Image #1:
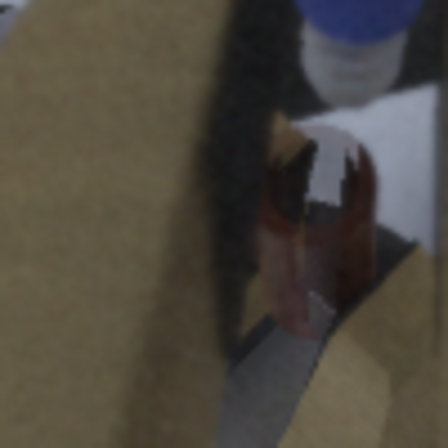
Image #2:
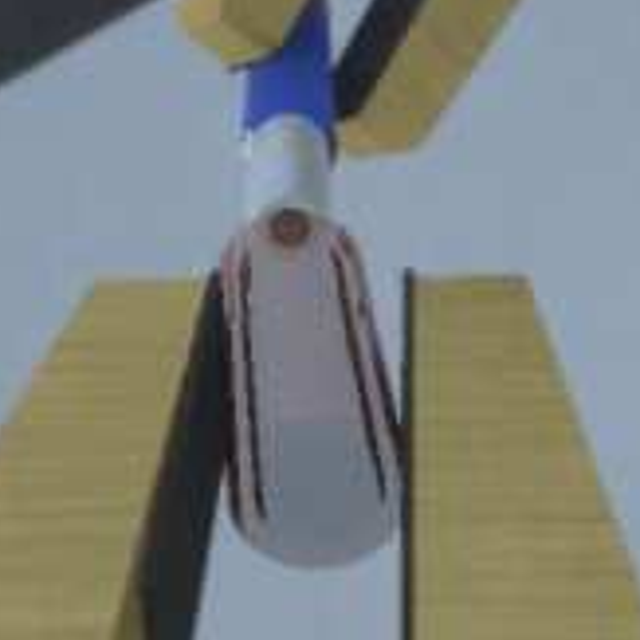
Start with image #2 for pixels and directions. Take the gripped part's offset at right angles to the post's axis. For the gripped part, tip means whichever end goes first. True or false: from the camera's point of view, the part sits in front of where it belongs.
True
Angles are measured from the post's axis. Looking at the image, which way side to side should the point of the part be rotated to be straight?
Right
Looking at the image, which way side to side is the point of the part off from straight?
Left
